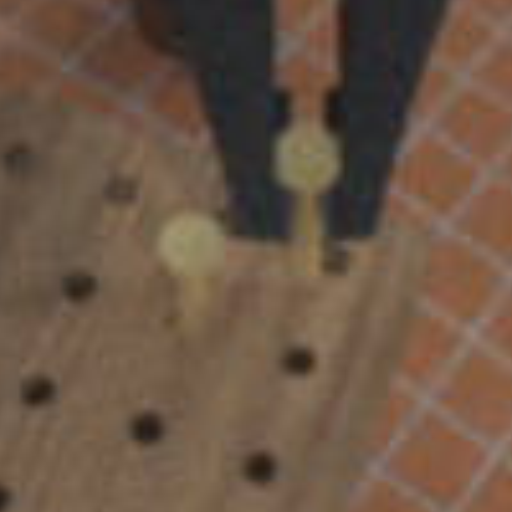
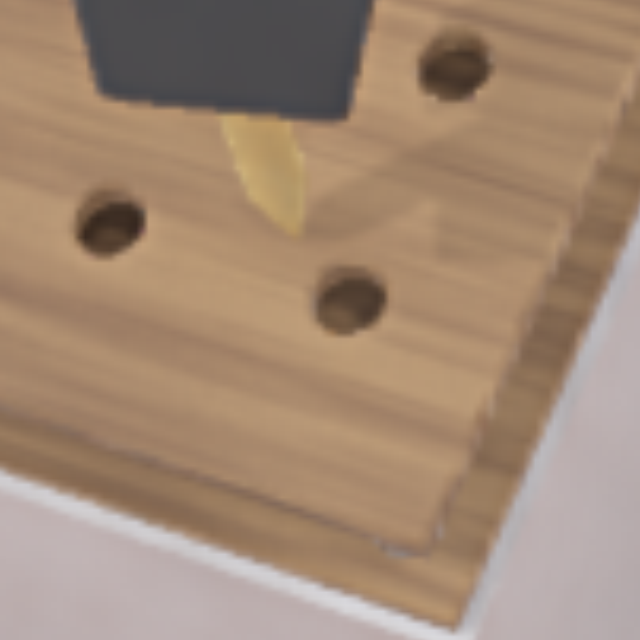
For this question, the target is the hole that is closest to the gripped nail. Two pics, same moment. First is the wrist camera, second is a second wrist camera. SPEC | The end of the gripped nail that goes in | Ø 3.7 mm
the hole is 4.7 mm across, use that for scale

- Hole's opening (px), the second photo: (347, 297)
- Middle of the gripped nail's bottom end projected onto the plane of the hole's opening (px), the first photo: (307, 281)
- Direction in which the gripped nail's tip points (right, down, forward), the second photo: [0.22, 0.36, 0.90]
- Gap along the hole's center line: 0.0002 m
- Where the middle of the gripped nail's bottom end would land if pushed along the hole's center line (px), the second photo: (296, 236)
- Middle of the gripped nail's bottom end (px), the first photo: (307, 281)
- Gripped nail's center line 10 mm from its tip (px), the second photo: (260, 137)
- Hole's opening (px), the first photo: (334, 260)
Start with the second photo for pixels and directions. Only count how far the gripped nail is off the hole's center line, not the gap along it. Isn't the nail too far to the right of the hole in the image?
No
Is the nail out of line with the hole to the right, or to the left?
left
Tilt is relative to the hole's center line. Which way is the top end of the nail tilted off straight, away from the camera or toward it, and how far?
Away from the camera, 7 degrees
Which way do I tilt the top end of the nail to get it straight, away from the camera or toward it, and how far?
Toward the camera, 7 degrees
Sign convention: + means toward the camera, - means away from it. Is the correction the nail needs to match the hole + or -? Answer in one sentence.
The correction is +.
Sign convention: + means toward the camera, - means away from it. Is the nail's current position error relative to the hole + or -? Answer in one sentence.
The error is -.
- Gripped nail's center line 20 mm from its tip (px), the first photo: (307, 226)
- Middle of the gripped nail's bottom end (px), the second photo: (296, 234)
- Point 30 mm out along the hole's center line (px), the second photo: (251, 33)
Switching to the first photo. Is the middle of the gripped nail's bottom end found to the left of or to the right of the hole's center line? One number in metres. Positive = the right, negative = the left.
-0.0030
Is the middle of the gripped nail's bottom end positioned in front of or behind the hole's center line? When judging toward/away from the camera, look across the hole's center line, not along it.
In front
